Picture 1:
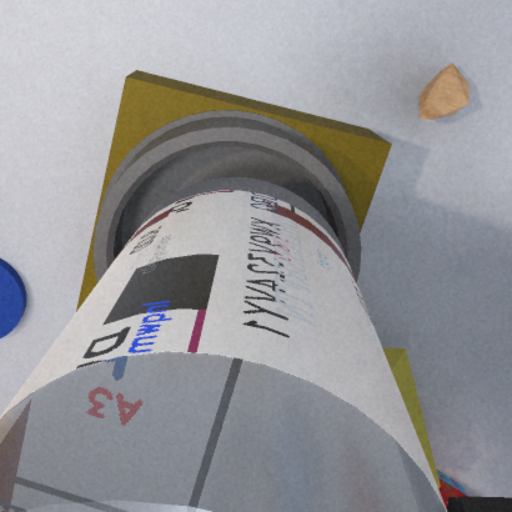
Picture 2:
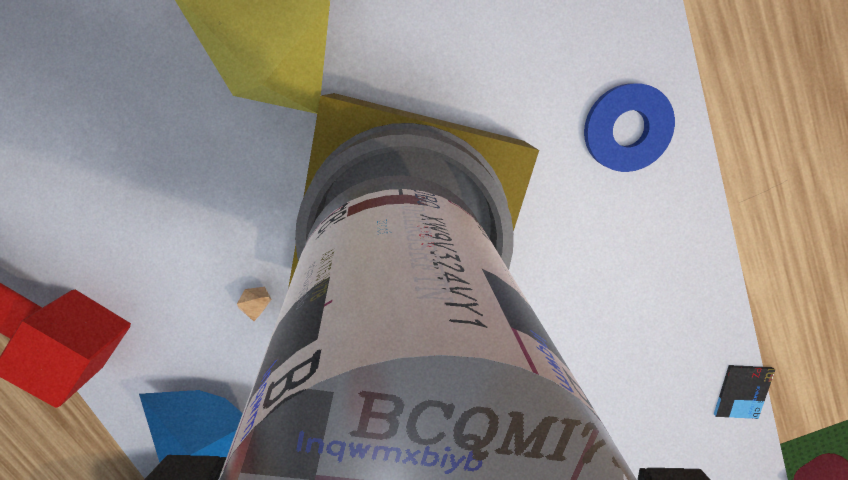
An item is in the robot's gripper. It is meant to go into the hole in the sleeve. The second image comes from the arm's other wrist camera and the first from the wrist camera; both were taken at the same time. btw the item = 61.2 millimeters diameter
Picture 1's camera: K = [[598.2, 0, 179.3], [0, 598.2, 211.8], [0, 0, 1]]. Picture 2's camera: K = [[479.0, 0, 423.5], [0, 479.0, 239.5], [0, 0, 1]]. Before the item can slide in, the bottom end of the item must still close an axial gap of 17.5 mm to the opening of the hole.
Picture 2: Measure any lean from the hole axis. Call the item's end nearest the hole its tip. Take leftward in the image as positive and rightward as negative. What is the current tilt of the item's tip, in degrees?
5.6°
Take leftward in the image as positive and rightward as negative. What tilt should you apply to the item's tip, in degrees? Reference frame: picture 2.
-5.6°
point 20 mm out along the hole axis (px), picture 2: (402, 265)
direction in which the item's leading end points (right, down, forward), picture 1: [0.14, -0.25, 0.96]
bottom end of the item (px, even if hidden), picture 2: (397, 262)
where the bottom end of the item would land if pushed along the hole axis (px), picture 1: (232, 260)
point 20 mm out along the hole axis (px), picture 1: (227, 287)
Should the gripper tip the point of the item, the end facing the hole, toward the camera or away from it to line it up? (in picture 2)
Away from it
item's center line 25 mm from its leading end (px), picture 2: (400, 297)
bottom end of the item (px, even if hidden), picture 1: (234, 283)
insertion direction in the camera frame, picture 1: [0.05, -0.30, 0.95]
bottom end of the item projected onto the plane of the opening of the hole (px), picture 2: (399, 245)
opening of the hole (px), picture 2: (404, 245)
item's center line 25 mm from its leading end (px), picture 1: (229, 322)
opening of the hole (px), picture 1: (225, 260)
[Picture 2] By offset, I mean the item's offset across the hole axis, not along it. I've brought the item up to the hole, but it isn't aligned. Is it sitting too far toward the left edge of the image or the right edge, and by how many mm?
The left edge, 2 mm
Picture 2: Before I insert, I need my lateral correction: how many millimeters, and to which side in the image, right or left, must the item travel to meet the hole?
2 mm, right
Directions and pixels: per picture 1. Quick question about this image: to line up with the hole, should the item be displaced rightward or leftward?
It should be displaced leftward.
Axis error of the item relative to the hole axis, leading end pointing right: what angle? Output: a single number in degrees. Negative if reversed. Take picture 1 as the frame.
5.0
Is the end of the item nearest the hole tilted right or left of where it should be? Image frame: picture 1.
right
